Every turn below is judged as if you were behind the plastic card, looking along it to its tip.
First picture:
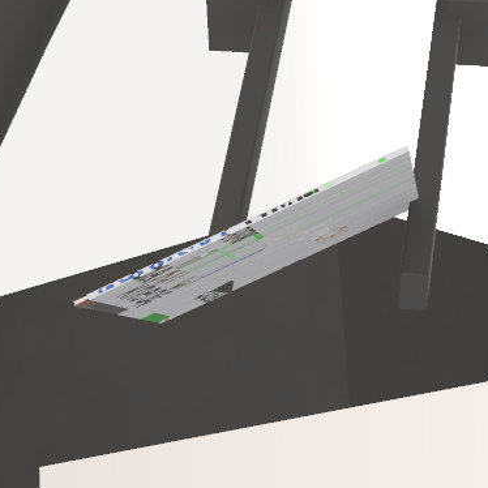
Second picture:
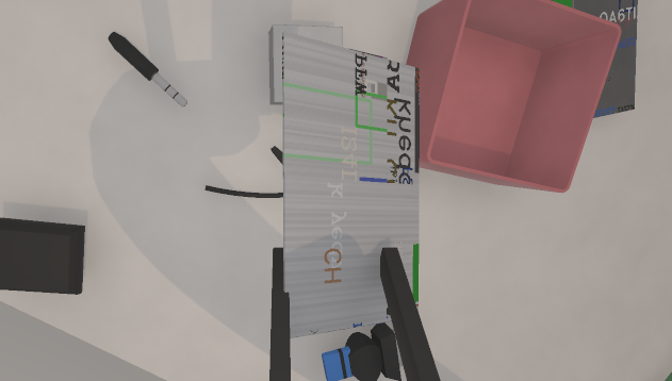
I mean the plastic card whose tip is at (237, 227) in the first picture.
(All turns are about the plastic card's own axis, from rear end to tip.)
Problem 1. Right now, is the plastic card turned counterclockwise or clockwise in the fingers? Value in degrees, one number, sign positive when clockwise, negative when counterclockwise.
30
